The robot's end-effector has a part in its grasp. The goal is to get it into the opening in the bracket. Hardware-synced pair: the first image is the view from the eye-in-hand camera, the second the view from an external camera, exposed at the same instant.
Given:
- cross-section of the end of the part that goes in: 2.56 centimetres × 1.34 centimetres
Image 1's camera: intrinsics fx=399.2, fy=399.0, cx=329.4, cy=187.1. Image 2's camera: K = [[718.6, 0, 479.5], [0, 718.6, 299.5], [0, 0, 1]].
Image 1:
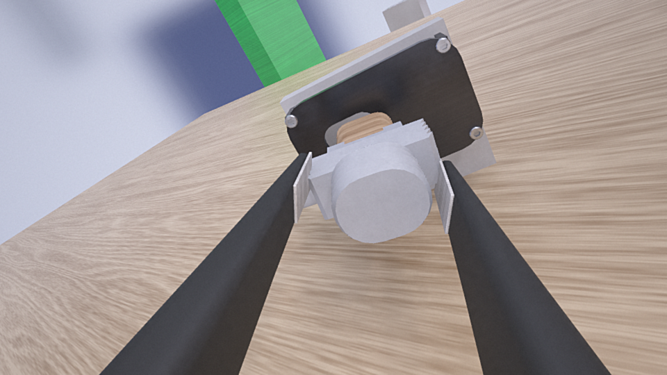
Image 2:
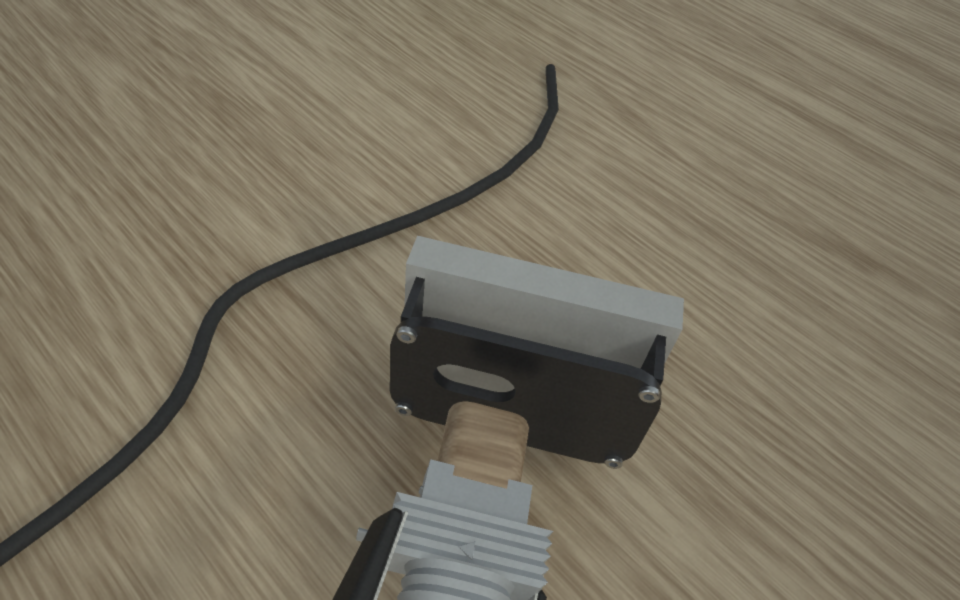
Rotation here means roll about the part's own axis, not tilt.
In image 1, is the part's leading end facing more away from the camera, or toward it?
away

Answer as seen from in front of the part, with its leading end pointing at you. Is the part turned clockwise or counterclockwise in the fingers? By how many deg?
clockwise, 21°
